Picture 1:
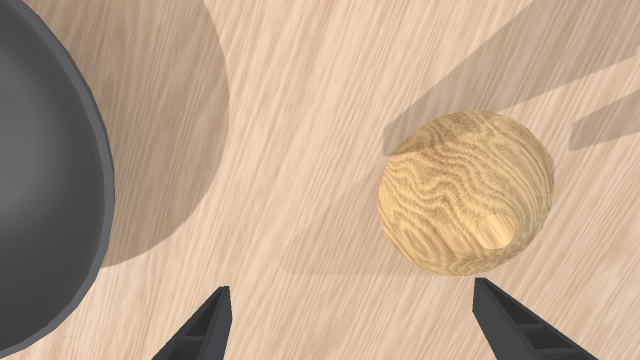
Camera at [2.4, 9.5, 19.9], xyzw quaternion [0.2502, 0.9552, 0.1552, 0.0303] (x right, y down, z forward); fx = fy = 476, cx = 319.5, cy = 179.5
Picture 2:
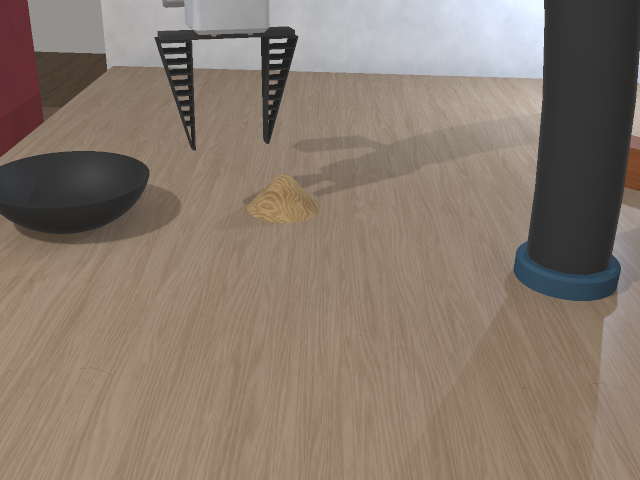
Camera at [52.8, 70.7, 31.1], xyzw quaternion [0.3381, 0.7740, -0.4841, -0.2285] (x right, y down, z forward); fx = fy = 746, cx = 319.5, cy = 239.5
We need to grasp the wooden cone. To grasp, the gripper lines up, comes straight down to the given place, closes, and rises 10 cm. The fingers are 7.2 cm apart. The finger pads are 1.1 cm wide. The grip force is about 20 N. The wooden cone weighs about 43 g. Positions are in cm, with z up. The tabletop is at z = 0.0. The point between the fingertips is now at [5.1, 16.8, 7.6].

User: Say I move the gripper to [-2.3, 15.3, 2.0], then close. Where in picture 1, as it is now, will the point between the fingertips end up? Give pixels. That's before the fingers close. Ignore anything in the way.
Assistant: [495, 101]

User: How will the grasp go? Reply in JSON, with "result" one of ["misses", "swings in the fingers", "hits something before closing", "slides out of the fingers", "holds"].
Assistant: {"result": "misses"}

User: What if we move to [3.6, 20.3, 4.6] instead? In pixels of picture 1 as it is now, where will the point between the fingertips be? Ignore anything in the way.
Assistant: [425, 309]

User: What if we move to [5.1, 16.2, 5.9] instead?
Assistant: [339, 256]

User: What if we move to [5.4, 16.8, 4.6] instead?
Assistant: [338, 256]

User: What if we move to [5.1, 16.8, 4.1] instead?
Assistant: [344, 247]

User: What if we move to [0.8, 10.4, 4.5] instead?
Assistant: [369, 25]

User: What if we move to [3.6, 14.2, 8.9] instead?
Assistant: [361, 224]

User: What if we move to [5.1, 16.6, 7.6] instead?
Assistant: [348, 292]
